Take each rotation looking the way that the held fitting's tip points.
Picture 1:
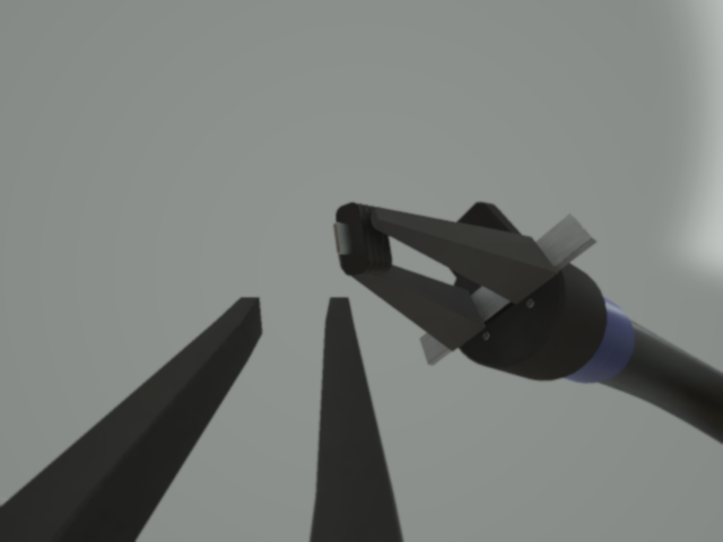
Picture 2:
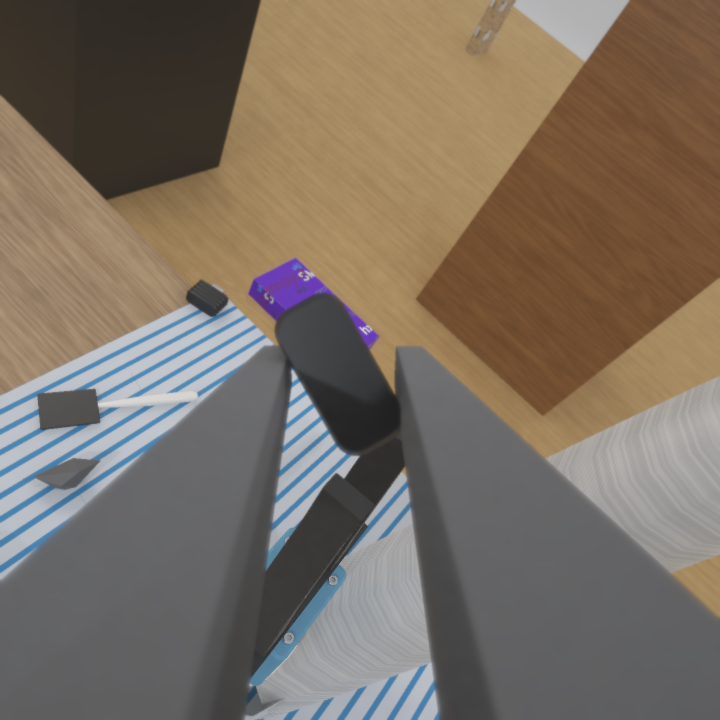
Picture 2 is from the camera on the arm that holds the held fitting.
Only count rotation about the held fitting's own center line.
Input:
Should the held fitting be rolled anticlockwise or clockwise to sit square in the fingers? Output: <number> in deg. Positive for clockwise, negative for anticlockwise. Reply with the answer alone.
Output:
30
